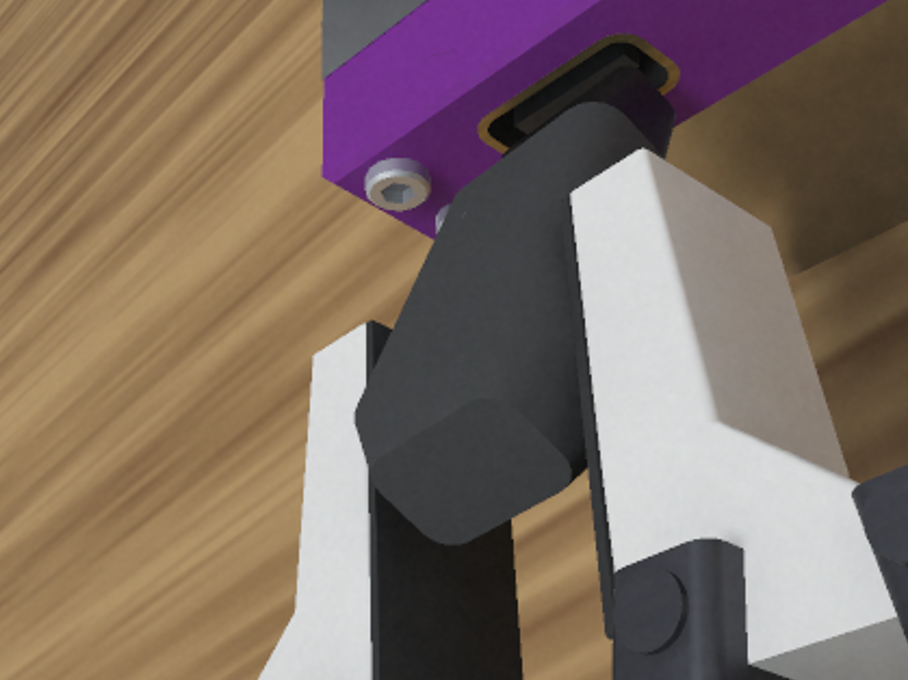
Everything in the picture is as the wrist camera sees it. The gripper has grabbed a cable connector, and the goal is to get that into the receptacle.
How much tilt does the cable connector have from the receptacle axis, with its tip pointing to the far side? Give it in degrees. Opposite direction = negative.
+24
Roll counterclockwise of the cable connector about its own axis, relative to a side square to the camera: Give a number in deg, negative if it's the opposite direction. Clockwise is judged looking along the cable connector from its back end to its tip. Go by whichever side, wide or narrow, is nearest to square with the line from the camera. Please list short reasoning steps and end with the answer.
Across its tip, its midline runs from (560, 109) to (612, 166)
Square to the camera, that would run from (548, 125) to (625, 151)
So it's rolled about 32° clockwise
So: -32
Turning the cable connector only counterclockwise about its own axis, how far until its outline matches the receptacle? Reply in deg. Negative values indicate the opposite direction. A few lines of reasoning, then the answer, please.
Across its tip, its midline runs from (560, 109) to (612, 166)
Matched to the receptacle, that would run from (560, 108) to (611, 167)
So it's rolled about 2° counterclockwise
So: -2
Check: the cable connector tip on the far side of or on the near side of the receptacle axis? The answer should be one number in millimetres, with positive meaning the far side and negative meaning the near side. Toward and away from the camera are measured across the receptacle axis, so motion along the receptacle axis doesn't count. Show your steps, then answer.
Tip at (586, 138), receptacle at (576, 103)
Gap along the axis ≈ 3.4 mm
Pushed straight in, it lands at (583, 109)
Its miss has a component of 6.5 px to the far side
Scale that way ≈ 7.41 px/mm
Offset = 6.5 / 7.41 = 0.9 mm
So: +0.9
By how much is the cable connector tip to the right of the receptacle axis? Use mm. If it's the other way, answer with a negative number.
+0.6
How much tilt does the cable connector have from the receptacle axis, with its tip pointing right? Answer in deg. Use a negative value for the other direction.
+12
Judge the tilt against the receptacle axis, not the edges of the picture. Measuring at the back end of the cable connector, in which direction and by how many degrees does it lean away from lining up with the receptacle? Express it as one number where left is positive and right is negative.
+12°
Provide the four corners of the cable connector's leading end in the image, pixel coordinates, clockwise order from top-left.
(494, 158), (630, 57), (684, 117), (546, 212)
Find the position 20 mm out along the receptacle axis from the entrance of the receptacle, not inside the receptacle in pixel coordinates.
(595, 291)
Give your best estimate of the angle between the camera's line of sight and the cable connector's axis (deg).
29
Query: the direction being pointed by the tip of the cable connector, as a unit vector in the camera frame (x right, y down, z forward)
[0.29, -0.57, 0.77]
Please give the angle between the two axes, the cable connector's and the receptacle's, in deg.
27
